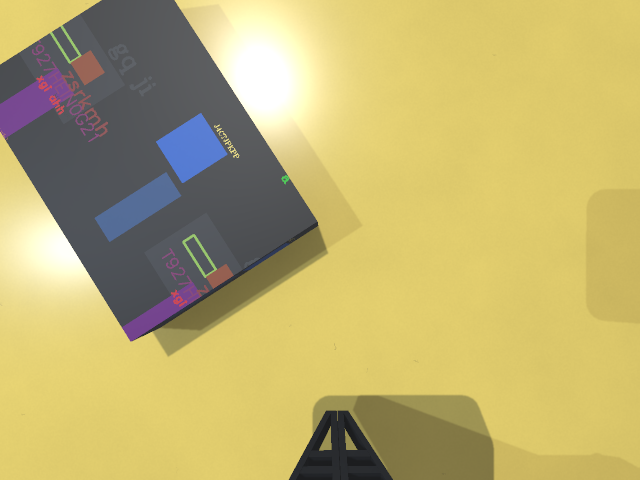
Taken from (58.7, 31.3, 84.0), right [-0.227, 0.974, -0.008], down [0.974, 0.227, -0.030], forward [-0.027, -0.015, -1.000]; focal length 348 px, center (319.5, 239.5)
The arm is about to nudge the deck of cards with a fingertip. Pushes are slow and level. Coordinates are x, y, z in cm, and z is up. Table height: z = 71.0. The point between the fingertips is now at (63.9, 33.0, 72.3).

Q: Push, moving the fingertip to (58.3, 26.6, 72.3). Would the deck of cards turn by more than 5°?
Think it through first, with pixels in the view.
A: The push goes from (336, 417) to (189, 206).
In the view, it goes mostly up.
The center of mass is at (156, 159). Projected to the push's height, it's at (152, 157).
The push's line passes through the center of mass.
Pushing up, through the center of mass, slides it with almost no turn.
Answer: No

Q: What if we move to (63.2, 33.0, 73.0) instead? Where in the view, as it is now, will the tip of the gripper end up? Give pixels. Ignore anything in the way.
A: (343, 403)

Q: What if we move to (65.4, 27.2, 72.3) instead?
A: (155, 418)
